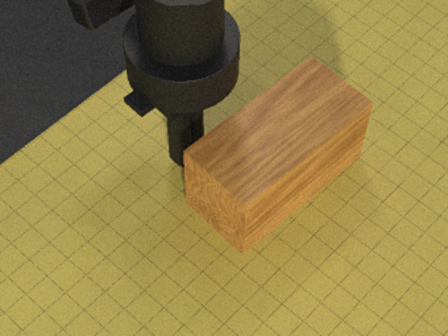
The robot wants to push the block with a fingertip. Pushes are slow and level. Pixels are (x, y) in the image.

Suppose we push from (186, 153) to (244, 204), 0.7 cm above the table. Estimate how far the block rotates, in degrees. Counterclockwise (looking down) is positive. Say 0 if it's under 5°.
29
